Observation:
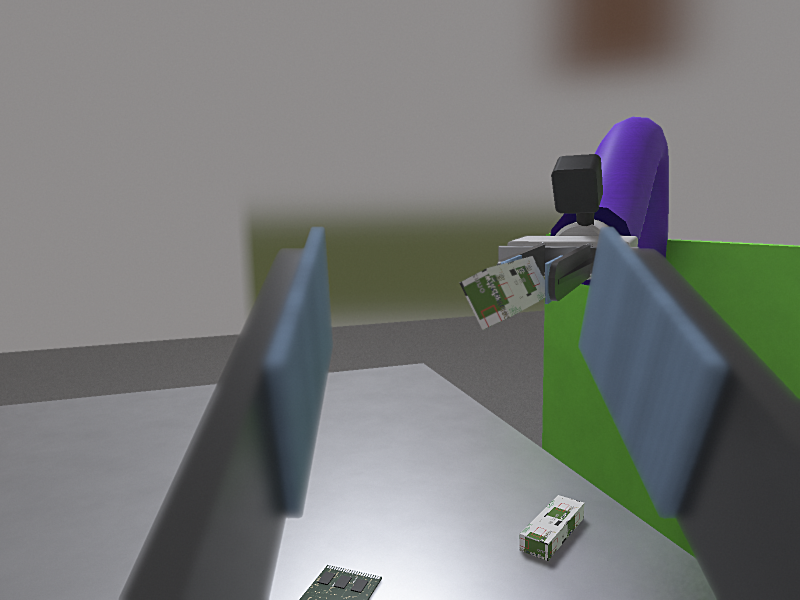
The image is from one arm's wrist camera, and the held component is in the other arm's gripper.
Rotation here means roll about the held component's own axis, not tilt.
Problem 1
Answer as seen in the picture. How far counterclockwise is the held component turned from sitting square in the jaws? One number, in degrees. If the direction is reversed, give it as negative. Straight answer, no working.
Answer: 28
